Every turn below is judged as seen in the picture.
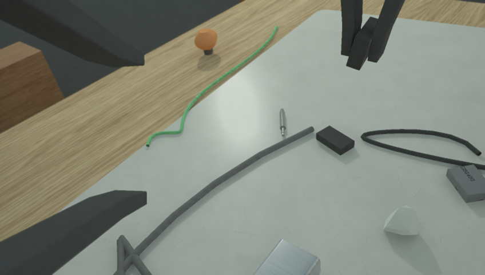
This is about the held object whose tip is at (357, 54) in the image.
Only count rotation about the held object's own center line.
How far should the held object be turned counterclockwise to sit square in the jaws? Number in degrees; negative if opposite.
8
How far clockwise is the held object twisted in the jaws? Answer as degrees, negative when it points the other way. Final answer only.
8
